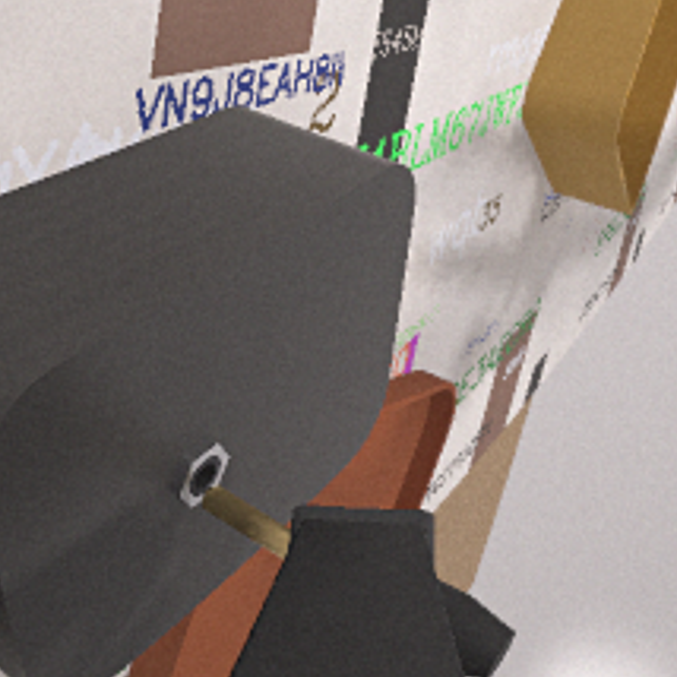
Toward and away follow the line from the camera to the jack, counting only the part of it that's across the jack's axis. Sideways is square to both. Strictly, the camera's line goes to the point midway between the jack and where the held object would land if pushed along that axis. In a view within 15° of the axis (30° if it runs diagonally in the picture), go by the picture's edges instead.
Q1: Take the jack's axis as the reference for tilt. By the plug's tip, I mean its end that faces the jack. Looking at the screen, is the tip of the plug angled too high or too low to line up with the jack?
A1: Too high
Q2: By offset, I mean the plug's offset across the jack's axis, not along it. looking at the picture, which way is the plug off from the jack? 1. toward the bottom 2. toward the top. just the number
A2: 1
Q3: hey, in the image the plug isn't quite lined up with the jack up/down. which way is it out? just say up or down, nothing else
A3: down
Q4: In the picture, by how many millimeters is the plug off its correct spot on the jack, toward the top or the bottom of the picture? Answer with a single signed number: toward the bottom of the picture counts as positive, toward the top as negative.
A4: +2 mm
